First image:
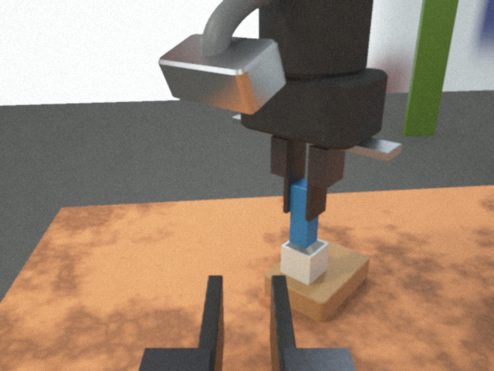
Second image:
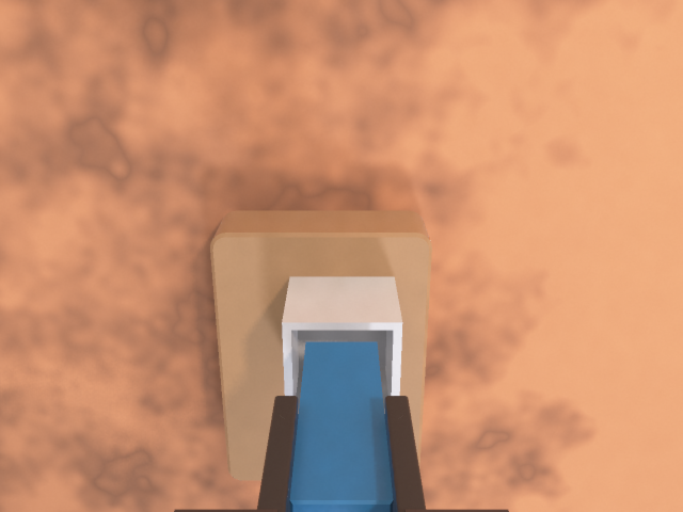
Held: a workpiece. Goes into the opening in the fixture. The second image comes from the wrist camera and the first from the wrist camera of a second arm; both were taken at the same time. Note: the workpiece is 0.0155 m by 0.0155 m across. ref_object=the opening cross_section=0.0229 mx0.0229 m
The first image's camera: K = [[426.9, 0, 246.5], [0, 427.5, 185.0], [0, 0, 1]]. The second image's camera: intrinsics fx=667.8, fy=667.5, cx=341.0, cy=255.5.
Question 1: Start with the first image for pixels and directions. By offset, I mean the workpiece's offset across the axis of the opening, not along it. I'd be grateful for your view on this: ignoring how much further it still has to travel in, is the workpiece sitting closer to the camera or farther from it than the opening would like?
closer

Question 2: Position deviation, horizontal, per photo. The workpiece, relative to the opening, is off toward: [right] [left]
Left
